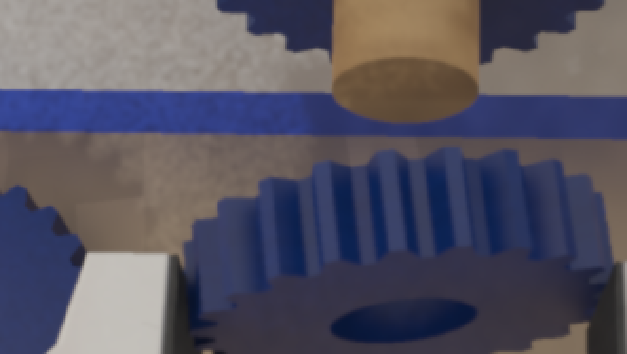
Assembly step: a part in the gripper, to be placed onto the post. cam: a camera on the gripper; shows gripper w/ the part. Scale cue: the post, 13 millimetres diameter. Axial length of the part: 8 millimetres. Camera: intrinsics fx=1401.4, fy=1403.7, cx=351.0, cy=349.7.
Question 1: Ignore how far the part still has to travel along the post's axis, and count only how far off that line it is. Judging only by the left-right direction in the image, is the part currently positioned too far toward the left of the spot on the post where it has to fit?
Yes

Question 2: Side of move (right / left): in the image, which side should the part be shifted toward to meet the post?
Right

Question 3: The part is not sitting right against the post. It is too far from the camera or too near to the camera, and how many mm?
Too far from the camera, by 8.5 mm.

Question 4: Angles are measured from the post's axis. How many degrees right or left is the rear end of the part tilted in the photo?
7° right.
